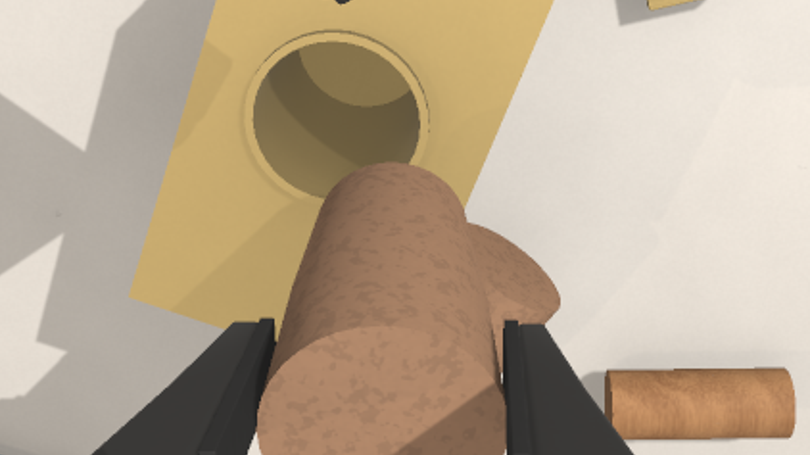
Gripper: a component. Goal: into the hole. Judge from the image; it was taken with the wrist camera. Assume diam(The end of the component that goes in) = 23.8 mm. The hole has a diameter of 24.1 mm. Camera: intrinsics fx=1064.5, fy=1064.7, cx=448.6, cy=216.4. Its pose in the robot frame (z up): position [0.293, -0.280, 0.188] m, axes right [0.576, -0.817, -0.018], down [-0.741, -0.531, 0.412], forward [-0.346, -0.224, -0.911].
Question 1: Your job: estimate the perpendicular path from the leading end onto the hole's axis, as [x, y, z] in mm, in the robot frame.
[4.1, 13.5, 0.0]
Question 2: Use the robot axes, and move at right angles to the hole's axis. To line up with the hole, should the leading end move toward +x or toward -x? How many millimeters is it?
+x, 4.1 mm
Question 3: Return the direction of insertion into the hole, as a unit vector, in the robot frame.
[0.00, 0.00, -1.00]
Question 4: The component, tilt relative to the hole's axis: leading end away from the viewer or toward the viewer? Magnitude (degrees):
toward, 2°
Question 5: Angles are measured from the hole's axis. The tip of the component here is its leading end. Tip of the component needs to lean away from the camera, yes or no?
Yes
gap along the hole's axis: 12.7 mm
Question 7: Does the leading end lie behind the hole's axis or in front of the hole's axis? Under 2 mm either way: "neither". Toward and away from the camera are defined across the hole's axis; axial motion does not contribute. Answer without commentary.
behind
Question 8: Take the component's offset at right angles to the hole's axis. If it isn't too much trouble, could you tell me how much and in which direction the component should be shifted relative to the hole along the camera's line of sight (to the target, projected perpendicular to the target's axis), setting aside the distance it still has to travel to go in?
8.6 mm toward the camera
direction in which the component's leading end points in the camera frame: [-0.03, -0.45, 0.89]
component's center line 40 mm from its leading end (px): [384, 409]
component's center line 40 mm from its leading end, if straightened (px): [366, 396]
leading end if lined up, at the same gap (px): [325, 155]
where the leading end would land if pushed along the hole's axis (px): [398, 194]
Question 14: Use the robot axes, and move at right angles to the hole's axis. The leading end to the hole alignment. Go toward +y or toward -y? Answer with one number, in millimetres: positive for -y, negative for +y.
-13.5
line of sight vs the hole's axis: 21°
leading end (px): [392, 230]
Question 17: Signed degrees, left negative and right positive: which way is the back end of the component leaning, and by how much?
+3°
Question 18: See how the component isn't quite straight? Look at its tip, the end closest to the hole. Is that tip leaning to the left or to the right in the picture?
Left
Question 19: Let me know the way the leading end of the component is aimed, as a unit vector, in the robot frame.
[0.01, 0.06, -1.00]
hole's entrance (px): [336, 123]
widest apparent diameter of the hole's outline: 169 px
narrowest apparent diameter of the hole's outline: 156 px
